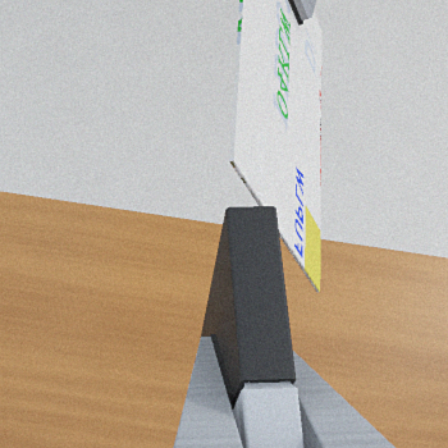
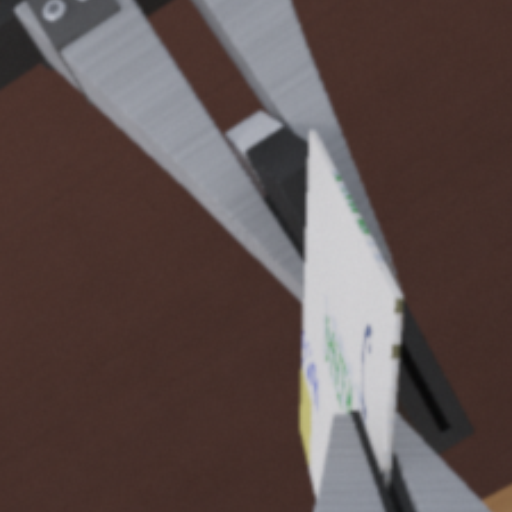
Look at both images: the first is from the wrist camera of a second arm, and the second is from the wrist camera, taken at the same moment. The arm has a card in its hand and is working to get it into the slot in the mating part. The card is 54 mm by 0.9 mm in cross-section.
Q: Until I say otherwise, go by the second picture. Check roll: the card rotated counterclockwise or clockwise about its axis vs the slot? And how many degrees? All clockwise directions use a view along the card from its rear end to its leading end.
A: clockwise, 31°
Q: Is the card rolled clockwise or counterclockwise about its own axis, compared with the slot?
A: clockwise
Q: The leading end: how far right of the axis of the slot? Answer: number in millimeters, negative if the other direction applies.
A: -15.2
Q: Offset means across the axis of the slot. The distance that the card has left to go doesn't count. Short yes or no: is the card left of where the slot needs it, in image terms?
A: Yes
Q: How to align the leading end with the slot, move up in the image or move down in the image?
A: down
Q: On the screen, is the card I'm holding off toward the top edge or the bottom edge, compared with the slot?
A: top
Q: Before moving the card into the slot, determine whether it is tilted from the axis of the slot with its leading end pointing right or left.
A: right
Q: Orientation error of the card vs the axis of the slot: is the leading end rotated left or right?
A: right
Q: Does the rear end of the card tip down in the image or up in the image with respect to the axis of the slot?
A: down
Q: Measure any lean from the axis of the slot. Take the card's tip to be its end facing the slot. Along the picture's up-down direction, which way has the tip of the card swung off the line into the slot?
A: Upward
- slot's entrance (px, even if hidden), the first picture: [231, 284]
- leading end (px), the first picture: [281, 236]
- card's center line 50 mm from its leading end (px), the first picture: [286, 59]
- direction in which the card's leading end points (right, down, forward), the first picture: [-0.09, 0.93, -0.34]
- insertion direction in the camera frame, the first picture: [0.04, 0.94, -0.34]
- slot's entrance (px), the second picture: [382, 315]
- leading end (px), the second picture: [307, 287]
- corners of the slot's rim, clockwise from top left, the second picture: [306, 190], [316, 184], [450, 426], [441, 432]
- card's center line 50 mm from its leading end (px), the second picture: [343, 400]
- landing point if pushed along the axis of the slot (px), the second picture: [302, 282]
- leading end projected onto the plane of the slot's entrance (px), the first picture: [283, 252]
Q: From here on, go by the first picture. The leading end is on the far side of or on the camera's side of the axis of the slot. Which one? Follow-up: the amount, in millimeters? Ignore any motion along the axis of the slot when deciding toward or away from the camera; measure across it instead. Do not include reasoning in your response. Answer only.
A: camera's side, 11.4 mm
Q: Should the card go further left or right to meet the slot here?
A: left
